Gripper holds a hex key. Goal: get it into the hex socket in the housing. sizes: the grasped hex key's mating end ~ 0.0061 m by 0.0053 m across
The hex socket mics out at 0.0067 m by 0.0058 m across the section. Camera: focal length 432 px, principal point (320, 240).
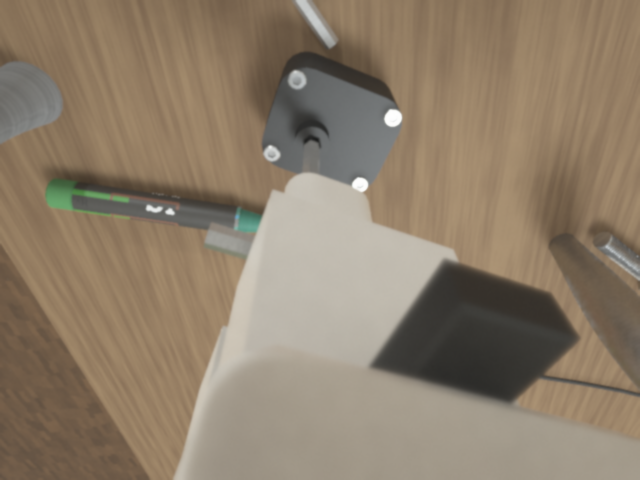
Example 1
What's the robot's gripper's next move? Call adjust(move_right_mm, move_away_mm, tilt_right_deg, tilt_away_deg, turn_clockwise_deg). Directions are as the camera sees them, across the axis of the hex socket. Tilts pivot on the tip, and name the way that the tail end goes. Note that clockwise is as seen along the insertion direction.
adjust(0.0, 0.1, 0, 0, 0)
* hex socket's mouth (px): (311, 144)
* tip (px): (311, 147)
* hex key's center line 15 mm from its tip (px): (311, 164)
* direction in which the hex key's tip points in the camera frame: [0.00, -0.58, 0.82]
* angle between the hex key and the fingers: 0°
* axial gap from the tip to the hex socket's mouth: 3.4 mm
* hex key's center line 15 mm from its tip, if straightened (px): (311, 165)
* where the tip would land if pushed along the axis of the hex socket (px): (312, 143)
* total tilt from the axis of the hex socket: 0°
